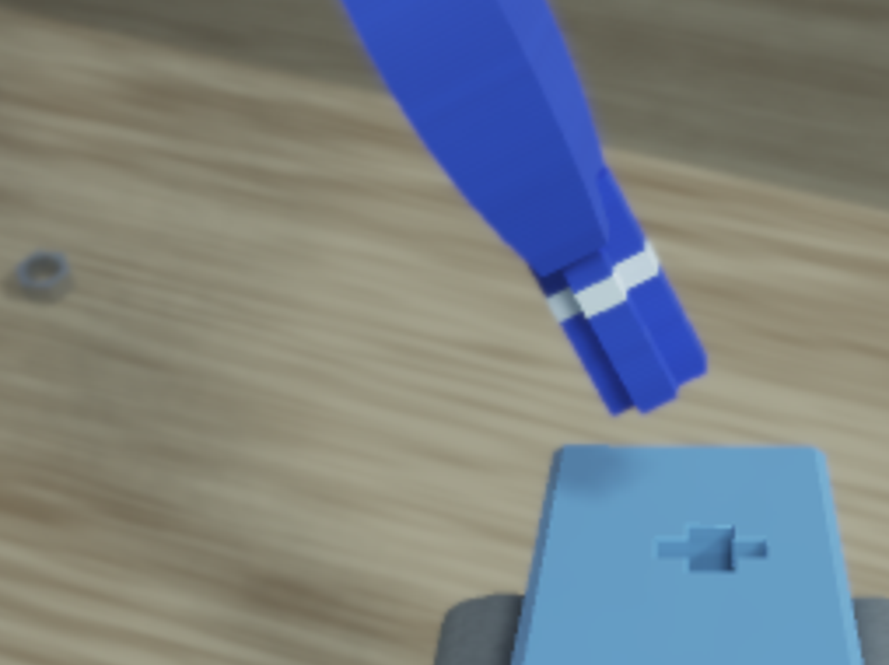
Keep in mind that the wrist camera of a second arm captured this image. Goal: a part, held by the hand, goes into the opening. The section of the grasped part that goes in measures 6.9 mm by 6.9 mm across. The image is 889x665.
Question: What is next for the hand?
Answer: Swing the part's back end 27.1 degrees right, pivoting on its tip. Move the part 3 mm right and 3 mm away from the camera. Then push it straight in.
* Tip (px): (661, 388)
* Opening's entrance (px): (710, 547)
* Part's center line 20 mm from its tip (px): (510, 109)
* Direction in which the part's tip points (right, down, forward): [0.45, 0.83, 0.35]
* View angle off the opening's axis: 65.4 degrees
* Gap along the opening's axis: 13 mm
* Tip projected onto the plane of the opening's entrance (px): (660, 568)
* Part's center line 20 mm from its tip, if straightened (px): (661, 73)
